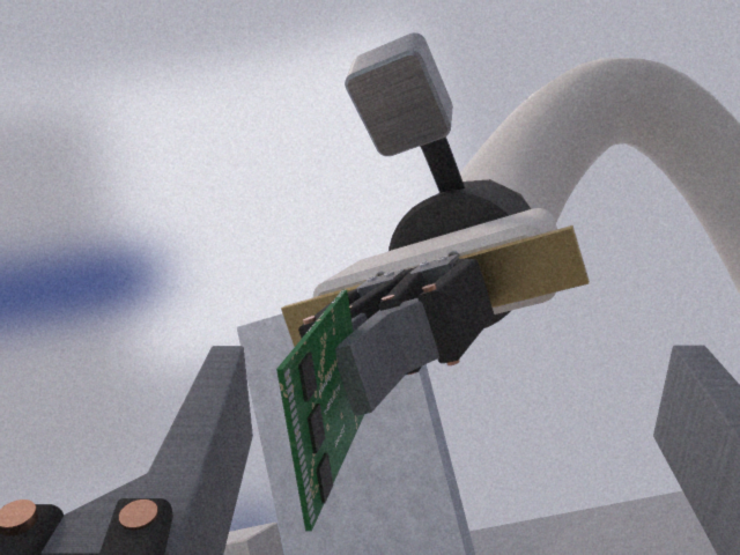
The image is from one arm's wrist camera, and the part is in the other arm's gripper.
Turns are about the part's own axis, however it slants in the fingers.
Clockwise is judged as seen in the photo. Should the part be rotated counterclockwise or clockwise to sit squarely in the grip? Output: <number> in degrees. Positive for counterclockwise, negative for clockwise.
12
